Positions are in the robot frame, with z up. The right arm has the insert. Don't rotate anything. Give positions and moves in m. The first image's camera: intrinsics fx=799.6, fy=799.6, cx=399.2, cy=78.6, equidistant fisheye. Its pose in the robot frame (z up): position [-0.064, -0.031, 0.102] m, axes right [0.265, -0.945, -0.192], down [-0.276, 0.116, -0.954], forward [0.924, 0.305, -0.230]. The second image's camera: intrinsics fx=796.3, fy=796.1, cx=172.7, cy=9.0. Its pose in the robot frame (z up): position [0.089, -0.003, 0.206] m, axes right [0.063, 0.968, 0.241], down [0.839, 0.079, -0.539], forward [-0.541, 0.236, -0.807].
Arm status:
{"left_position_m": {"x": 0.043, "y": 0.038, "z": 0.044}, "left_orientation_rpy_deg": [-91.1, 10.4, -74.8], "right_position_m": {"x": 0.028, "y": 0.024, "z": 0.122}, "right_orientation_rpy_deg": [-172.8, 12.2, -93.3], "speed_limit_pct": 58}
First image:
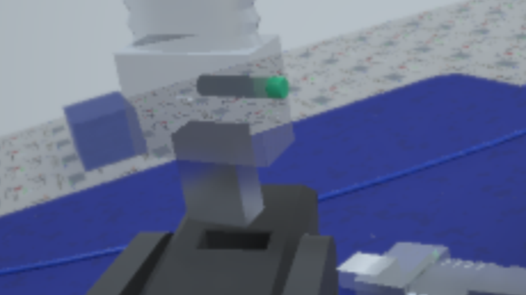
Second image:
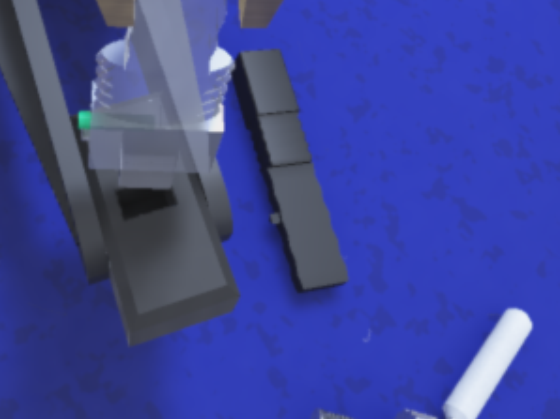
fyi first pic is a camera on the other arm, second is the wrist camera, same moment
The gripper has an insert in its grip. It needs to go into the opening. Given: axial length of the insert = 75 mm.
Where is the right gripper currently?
{"x": 0.028, "y": 0.024, "z": 0.122}

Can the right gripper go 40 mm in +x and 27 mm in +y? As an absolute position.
{"x": 0.068, "y": 0.051, "z": 0.122}

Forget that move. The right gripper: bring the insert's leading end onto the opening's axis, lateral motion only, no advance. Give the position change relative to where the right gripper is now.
{"x": 0.002, "y": 0.000, "z": 0.000}
